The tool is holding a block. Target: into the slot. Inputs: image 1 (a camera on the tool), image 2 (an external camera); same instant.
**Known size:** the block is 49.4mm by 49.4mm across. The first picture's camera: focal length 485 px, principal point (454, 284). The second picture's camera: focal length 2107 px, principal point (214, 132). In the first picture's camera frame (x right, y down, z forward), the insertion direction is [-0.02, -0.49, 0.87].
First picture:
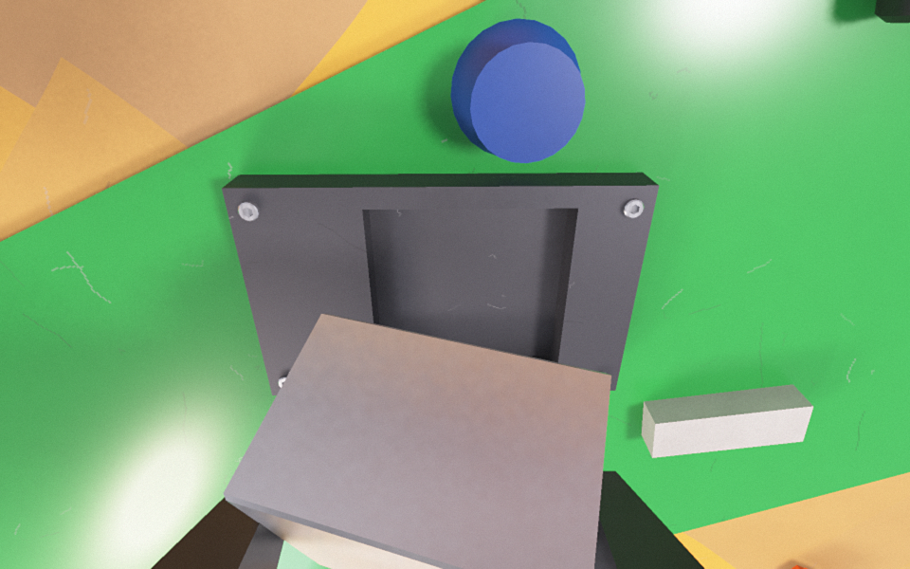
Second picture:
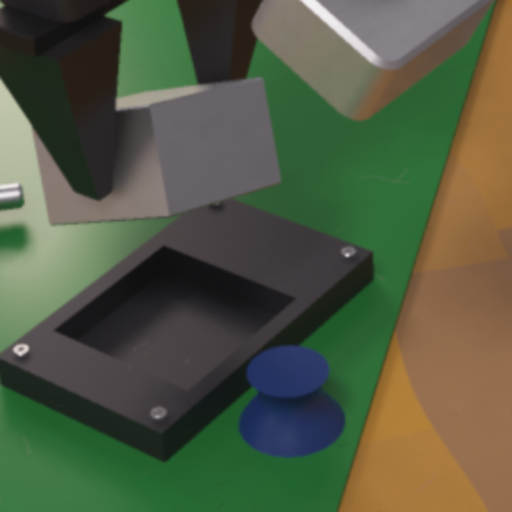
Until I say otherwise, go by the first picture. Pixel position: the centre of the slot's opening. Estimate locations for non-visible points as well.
(469, 301)
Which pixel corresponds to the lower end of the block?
(463, 404)
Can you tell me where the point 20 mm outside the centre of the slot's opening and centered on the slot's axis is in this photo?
(473, 345)
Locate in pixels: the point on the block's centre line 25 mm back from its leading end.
(426, 534)
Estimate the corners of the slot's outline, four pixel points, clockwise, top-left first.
(362, 209), (578, 208), (556, 376), (378, 378)
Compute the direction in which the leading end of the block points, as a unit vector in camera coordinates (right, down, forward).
[0.27, -0.76, 0.60]
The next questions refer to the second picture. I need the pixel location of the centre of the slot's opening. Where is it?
(175, 314)
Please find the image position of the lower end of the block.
(166, 205)
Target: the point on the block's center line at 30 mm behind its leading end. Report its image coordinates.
(147, 105)
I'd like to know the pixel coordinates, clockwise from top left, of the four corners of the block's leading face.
(52, 225), (162, 193), (278, 184), (169, 217)
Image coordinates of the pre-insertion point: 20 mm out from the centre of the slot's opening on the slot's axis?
(169, 260)
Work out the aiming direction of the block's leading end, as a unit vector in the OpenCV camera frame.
[0.18, 0.98, 0.08]
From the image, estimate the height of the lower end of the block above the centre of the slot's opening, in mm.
38 mm
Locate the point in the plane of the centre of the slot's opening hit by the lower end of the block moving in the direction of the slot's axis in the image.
(177, 307)
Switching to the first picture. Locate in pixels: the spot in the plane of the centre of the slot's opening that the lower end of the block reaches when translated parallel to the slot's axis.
(458, 306)
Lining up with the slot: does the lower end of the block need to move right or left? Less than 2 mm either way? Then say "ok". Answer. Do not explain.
right
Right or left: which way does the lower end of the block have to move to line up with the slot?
right
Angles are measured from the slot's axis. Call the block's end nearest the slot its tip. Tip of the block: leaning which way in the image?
Right
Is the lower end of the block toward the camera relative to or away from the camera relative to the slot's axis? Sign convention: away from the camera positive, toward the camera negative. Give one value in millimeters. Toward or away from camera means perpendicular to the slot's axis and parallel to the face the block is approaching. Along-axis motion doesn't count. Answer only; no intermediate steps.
1
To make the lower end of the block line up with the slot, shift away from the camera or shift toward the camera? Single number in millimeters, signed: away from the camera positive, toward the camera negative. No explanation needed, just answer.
-1
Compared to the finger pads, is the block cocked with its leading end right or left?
right
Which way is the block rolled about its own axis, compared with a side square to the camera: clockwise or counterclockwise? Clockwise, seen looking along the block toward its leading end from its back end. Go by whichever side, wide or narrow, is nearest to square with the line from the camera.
counterclockwise
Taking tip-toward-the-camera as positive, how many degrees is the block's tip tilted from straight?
21.3 degrees
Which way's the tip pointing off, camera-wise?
Toward the camera.
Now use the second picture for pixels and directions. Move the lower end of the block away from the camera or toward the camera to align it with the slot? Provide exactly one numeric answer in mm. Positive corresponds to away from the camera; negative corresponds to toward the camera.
-3
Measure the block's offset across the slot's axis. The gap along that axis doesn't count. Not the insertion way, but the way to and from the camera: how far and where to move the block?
3 mm closer to the camera
